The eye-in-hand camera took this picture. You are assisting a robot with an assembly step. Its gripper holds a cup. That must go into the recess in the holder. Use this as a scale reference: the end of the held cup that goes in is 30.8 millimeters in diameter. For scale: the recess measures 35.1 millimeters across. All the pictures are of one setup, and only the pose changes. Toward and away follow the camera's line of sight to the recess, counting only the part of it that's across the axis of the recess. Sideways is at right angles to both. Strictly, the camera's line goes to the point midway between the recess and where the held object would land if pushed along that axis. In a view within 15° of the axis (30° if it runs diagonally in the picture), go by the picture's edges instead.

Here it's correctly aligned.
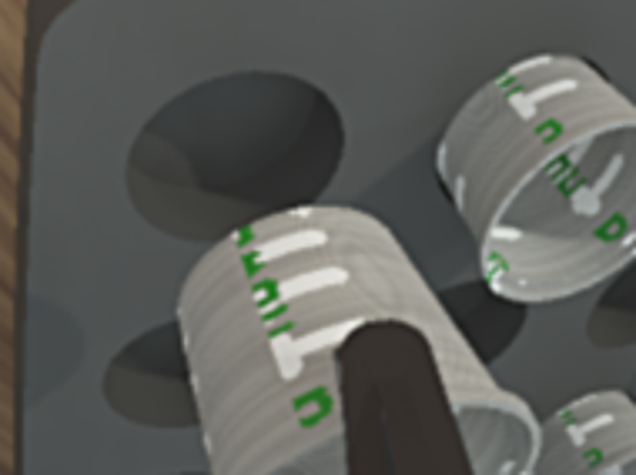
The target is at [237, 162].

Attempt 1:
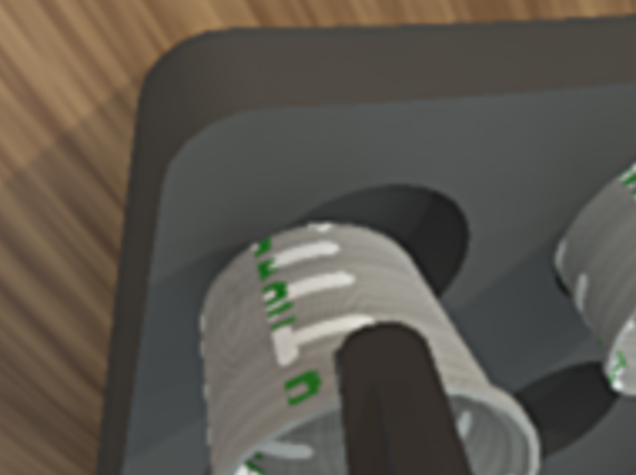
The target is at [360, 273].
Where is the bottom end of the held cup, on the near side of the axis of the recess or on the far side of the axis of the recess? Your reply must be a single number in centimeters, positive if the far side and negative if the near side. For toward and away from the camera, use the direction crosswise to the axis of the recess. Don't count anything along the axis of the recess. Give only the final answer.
-0.54

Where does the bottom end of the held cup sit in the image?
[312, 313]

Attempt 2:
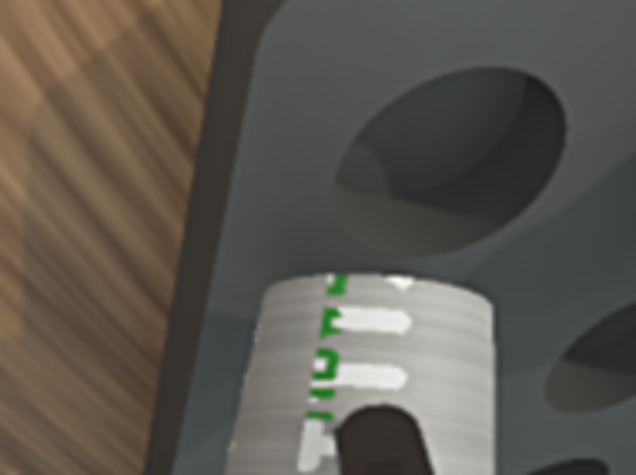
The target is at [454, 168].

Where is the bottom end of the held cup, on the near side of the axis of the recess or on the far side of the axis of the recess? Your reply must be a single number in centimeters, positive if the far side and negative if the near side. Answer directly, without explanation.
0.66

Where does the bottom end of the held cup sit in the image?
[378, 307]

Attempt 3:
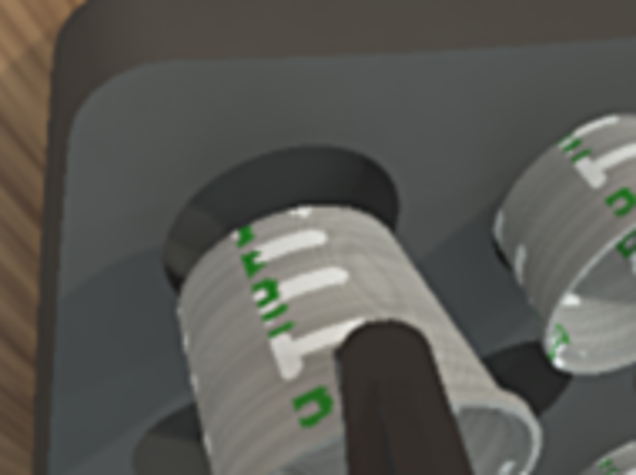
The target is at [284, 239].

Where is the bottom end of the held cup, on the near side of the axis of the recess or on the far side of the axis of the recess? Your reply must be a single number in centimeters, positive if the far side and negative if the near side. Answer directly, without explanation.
-0.08

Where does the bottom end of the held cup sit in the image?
[291, 290]

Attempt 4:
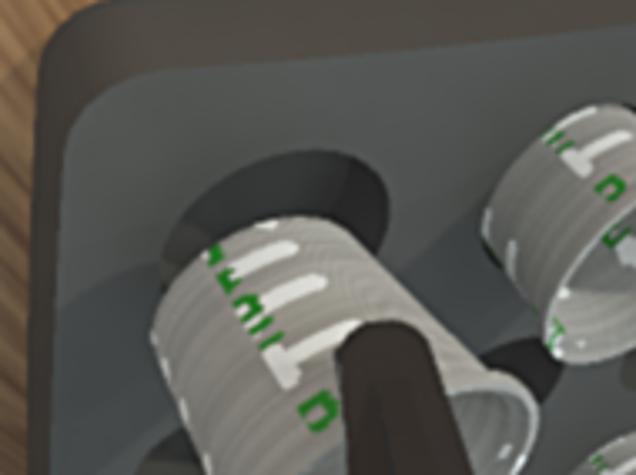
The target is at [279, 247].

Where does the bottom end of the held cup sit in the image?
[261, 306]

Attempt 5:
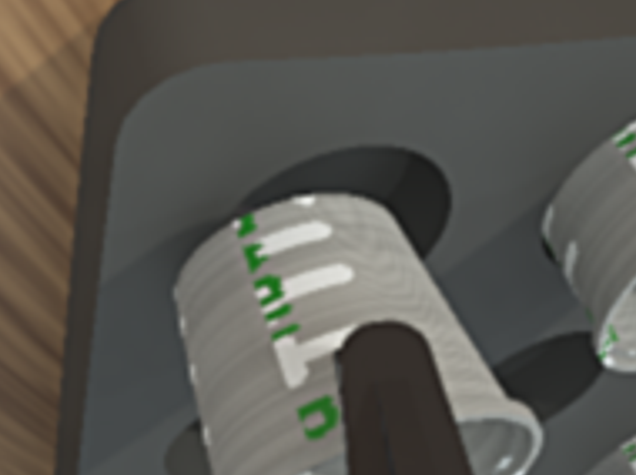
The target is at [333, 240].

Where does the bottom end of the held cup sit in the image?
[289, 273]

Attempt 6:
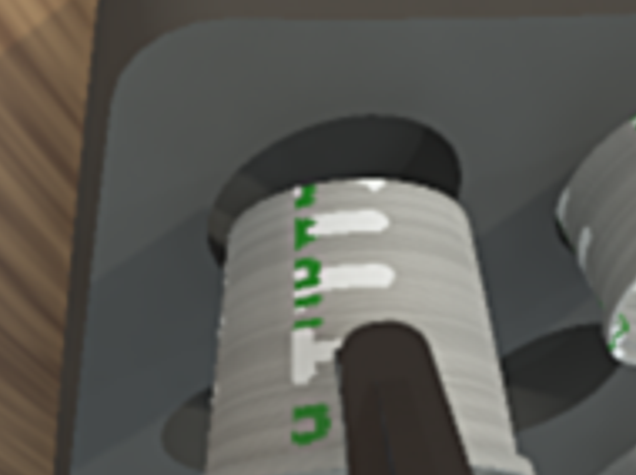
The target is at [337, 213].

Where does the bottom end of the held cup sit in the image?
[349, 240]

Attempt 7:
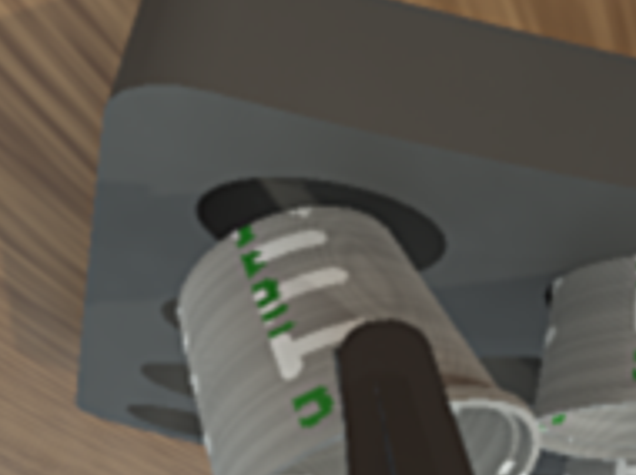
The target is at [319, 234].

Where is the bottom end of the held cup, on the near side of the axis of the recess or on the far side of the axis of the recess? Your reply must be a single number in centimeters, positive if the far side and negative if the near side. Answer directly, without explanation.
0.03

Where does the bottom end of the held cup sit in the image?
[291, 290]
